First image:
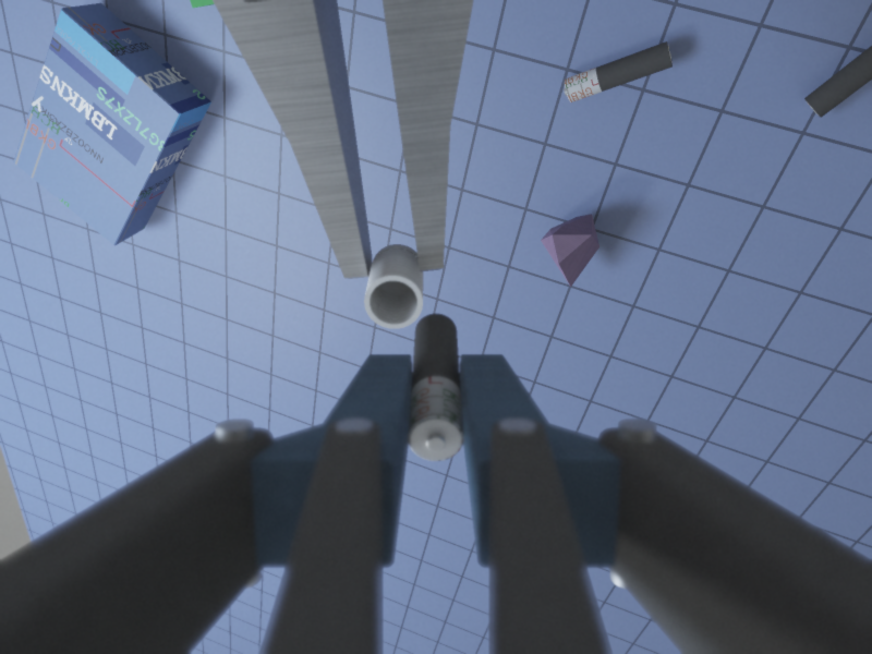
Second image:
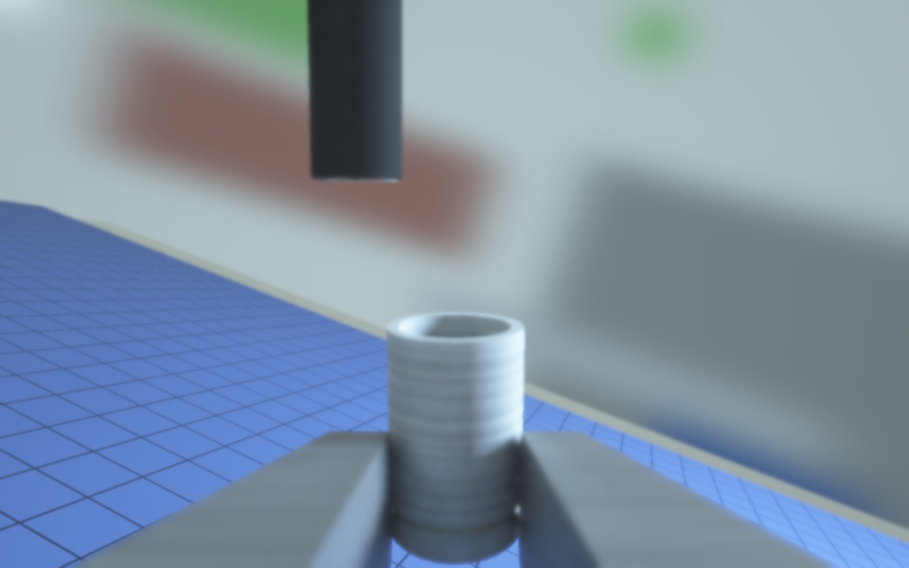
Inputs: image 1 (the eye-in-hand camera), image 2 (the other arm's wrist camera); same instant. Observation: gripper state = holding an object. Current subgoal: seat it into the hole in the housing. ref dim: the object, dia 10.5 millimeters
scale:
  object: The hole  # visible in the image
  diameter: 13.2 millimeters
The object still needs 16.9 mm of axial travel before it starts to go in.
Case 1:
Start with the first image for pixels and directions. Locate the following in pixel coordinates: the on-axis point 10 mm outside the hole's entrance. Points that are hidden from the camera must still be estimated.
(391, 319)

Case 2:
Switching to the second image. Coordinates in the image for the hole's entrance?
(455, 325)

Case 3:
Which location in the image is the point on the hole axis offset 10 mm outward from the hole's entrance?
(455, 240)

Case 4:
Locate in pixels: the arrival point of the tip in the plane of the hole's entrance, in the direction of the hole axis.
(360, 323)

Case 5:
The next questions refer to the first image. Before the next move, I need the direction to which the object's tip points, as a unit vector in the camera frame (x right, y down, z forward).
[0.00, -0.46, 0.89]

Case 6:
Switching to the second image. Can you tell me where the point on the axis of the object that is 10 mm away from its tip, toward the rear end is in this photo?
(356, 91)

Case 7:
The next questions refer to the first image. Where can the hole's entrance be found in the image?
(393, 302)

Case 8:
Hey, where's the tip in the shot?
(435, 331)

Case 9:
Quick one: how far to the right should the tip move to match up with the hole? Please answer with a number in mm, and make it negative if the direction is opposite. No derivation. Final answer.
-11.4

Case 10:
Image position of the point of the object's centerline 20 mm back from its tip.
(435, 373)

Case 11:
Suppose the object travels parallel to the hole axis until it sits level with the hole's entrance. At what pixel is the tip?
(435, 302)

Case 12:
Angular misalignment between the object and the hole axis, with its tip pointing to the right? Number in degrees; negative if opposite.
1

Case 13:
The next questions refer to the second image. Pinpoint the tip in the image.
(357, 180)
